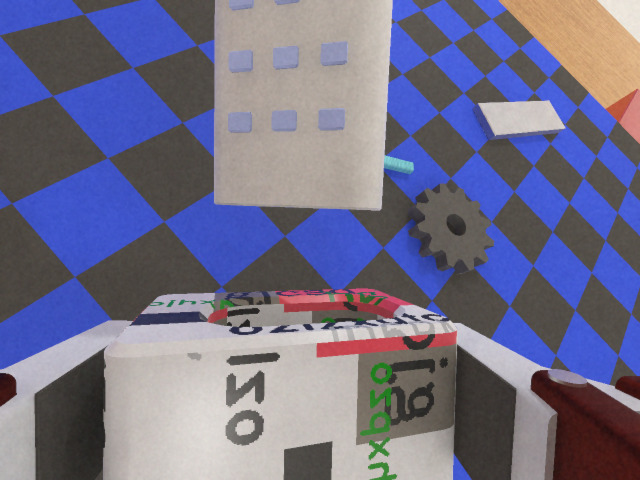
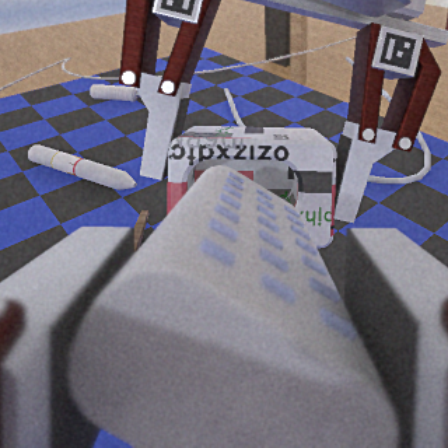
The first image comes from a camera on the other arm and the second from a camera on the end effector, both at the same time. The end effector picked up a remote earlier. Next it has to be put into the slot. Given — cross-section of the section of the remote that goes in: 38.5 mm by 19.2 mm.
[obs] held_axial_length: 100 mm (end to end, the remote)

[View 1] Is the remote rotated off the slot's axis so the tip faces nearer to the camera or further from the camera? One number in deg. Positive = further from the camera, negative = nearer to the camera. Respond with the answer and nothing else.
4

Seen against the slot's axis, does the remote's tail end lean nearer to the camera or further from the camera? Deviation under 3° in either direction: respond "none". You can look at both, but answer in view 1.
nearer

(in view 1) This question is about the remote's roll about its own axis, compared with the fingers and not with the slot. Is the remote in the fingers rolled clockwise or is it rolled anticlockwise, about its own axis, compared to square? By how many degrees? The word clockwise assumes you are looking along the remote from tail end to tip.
clockwise, 30°

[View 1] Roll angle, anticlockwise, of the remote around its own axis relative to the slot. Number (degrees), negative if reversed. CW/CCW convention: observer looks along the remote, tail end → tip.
-30

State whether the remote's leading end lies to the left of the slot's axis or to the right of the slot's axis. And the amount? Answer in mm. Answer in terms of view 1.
left, 2 mm

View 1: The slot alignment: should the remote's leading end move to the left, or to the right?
right
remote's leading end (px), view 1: (297,207)
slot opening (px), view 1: (305,307)
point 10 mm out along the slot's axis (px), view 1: (306,264)
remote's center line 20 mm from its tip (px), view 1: (299,119)
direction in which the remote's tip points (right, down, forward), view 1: [-0.04, 0.99, 0.09]
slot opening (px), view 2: (242,190)
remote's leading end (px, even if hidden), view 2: (246,211)
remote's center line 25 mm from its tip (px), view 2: (245,230)
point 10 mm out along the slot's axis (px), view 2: (241,197)
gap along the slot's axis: 23 mm
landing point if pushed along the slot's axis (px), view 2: (248,194)
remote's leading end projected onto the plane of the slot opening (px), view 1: (295,306)
